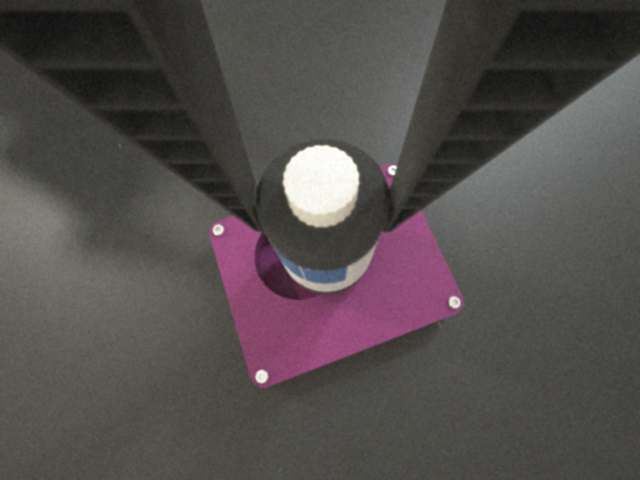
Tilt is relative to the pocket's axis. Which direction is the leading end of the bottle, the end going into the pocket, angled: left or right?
right

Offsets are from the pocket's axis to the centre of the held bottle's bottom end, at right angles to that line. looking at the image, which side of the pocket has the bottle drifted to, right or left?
right

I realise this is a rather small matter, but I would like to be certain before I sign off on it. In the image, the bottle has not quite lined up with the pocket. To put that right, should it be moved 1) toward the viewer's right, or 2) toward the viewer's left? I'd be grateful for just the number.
2

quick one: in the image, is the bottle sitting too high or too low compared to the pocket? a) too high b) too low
a

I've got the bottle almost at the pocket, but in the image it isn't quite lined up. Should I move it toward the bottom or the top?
bottom
